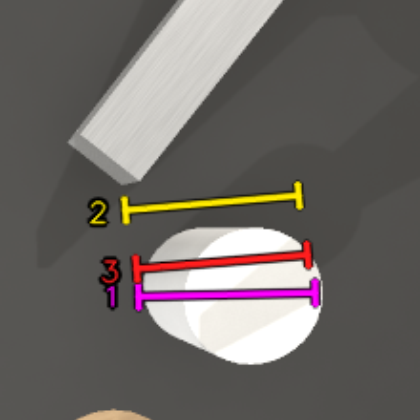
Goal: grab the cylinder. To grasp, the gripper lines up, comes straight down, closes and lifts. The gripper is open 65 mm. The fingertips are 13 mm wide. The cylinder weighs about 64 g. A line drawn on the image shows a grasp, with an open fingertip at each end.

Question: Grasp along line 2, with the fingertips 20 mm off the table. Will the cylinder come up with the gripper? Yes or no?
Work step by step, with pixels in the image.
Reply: Open fingertips: (125, 210) and (298, 195)
Way in: clear.
Between the pads: nothing. They close 4 mm to the side of it.
Answer: No
